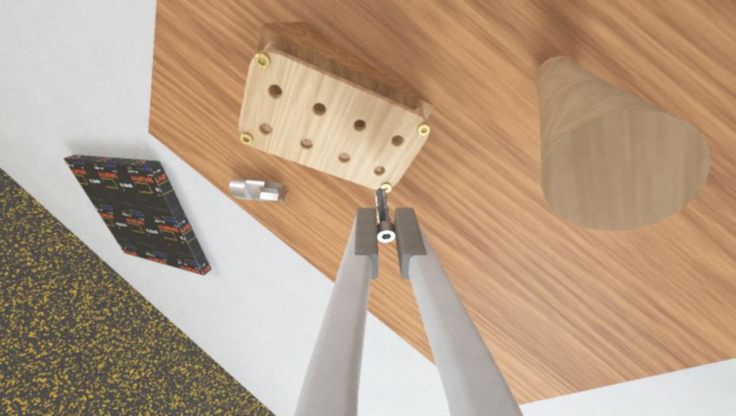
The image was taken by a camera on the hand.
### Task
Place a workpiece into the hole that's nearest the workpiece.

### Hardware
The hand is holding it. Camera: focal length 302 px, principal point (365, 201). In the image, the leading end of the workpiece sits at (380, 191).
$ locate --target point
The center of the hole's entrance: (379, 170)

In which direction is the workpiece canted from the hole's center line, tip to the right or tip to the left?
Left
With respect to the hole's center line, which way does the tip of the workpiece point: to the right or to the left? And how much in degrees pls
2.6 degrees left
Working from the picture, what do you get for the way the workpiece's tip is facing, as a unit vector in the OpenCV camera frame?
[-0.05, -0.68, 0.73]
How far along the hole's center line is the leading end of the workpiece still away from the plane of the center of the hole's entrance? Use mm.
17 mm
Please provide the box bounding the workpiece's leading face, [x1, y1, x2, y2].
[375, 187, 385, 195]
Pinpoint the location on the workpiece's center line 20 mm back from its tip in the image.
(383, 217)
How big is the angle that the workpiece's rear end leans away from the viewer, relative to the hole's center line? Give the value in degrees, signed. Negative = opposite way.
0.3
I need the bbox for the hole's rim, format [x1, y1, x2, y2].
[374, 166, 385, 175]
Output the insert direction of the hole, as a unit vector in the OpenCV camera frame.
[0.00, -0.68, 0.73]
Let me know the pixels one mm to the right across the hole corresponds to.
1.7
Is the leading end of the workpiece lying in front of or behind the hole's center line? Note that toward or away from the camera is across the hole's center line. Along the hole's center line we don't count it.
Behind
